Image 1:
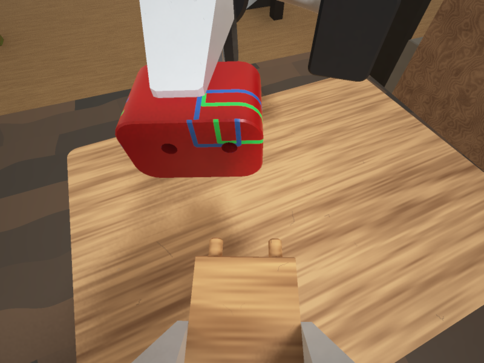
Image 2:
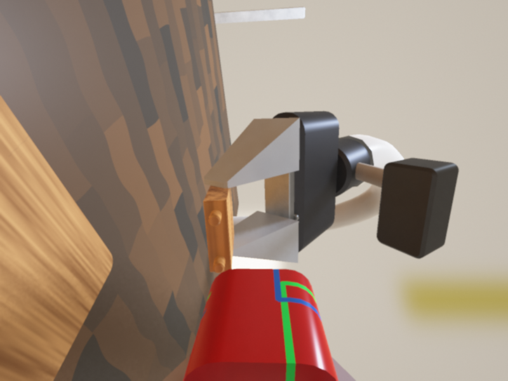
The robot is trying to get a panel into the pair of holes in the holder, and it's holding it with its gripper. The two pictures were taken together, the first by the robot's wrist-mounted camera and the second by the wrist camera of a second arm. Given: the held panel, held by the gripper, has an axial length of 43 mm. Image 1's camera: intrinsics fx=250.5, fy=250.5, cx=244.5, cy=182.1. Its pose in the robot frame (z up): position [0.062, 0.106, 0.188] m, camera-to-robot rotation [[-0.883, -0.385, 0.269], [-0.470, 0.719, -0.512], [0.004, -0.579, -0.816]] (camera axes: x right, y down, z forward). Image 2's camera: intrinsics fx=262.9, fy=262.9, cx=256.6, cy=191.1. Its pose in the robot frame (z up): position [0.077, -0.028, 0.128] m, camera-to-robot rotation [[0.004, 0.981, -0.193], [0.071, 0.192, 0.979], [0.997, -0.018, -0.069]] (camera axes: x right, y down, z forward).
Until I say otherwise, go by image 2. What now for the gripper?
Tilt the panel's rear end 4 degrees right, pivoting on its tip. Roll it 2 degrees counterclockwise, as seen from its rear end. Move the panel 22 mm right and 12 mm away from the camera. Then slide it straight in.
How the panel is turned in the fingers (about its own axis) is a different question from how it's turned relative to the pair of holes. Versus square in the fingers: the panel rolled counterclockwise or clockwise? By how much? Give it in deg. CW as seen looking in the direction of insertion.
0 degrees
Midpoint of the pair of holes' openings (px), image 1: (199, 148)
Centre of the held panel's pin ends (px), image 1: (245, 239)
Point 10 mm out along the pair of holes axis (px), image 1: (195, 172)
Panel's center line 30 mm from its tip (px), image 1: (244, 339)
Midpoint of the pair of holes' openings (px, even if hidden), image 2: (270, 327)
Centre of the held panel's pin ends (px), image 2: (216, 245)
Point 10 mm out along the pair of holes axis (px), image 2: (269, 305)
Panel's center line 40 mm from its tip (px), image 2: (223, 210)
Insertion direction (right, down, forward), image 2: [-0.02, 0.29, -0.96]
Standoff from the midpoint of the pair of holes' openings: 25 mm
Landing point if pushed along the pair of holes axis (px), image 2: (202, 285)
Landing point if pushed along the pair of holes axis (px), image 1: (245, 180)
